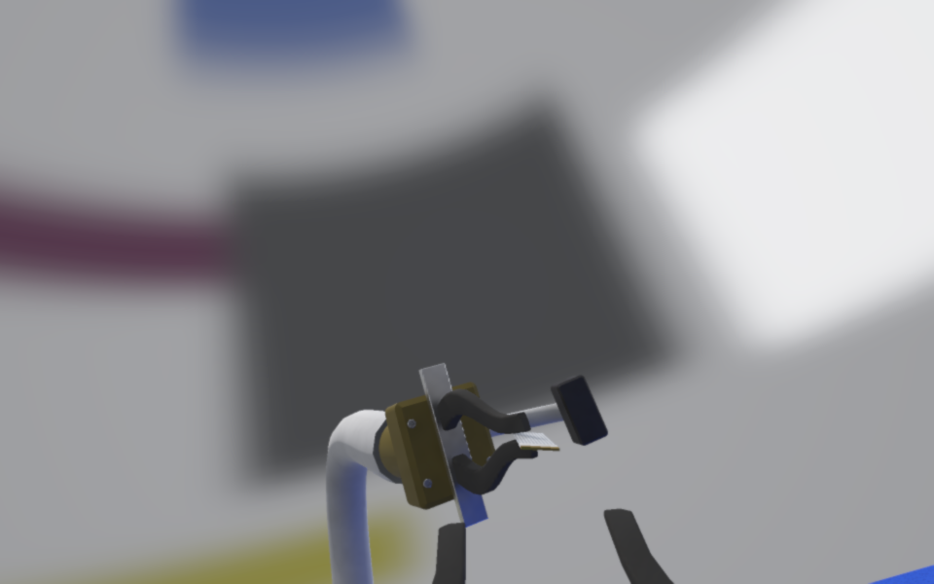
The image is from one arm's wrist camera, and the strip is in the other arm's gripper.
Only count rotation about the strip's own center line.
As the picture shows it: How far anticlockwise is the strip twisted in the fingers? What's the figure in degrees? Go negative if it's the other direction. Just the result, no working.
-19
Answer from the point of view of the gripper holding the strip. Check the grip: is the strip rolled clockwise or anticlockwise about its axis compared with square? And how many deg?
19° anticlockwise
